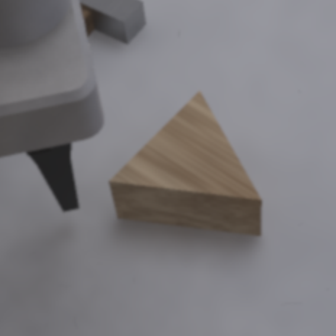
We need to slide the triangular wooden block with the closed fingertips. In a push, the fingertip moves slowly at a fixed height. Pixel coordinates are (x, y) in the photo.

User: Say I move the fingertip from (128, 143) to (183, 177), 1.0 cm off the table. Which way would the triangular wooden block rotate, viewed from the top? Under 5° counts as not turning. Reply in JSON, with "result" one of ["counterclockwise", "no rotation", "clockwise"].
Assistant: {"result": "no rotation"}
